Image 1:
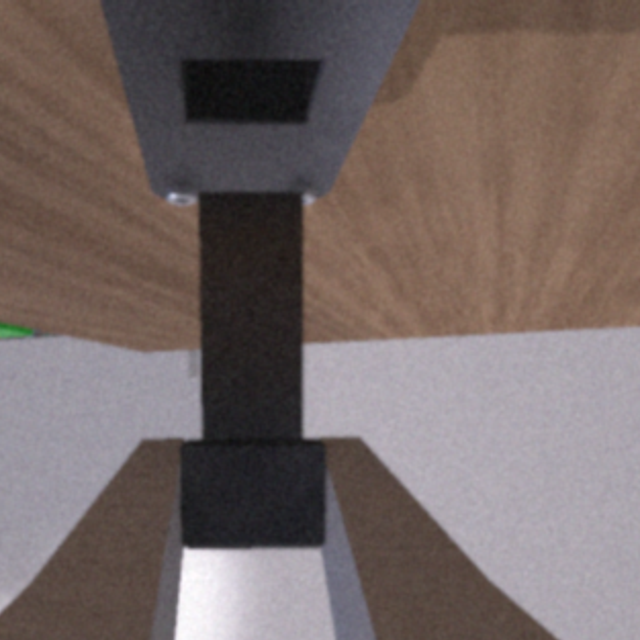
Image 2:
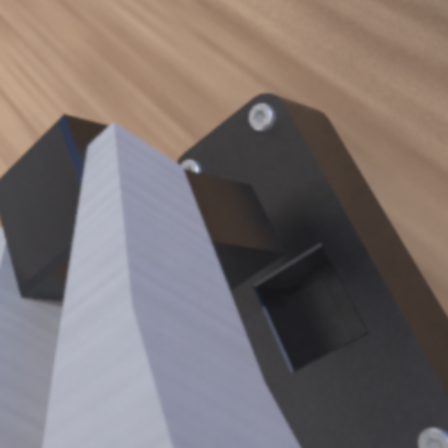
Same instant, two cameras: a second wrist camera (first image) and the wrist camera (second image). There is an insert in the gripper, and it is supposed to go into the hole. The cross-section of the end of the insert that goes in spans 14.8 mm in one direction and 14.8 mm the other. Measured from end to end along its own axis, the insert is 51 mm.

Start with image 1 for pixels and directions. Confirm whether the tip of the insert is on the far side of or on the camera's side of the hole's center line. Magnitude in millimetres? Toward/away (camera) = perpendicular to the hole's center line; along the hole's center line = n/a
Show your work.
Image 1: leading end at (249, 207), hole at (248, 94)
Image 2: leading end at (240, 238), hole at (306, 307)
Let g be the gap along the axis, d the offset away from image 1's camera, and s the offset to the right in image 1
s ≈ 0.1 mm
In image 1 it looks 14.9 mm out along the axis: 0.91 g + 0.41 d = 14.9
In image 2 it looks -11.7 mm across the axis (down is positive): -0.85 d + 0.53 s = -11.7
Solving: g = 10.1 mm, d = 13.8 mm
So: far side, 13.8 mm
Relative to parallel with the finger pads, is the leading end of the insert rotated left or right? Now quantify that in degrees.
0°
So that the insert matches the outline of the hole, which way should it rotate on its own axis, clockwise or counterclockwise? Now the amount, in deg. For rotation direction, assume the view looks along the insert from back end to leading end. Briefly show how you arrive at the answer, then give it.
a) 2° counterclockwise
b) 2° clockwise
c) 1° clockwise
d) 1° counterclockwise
Across its leading end, its midline runs from (200, 208) to (298, 207)
Matched to the hole, that would run from (200, 207) to (298, 207)
So it's rolled about 2° counterclockwise
So: b
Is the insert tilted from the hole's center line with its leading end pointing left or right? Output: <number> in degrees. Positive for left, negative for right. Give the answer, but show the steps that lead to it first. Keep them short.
Leading end at (249, 207)
50 mm back along its center line: (251, 534)
If it were straight, that would be at (251, 534)
The difference has a component of 0.0 px left
At about 6.35 px/mm, that's 0.0 / 6.35 = 0.0 mm
Its back end leans asin(0.0 / 50) = 0° that way
So: 0
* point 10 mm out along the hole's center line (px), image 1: (248, 173)
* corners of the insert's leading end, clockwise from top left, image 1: (198, 191), (303, 190), (294, 221), (203, 222)
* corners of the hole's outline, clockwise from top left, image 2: (254, 286), (320, 245), (365, 332), (292, 370)
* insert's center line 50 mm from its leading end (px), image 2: (41, 204)
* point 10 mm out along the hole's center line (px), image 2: (274, 304)
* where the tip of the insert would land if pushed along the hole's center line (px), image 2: (271, 243)
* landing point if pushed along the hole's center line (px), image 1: (249, 138)
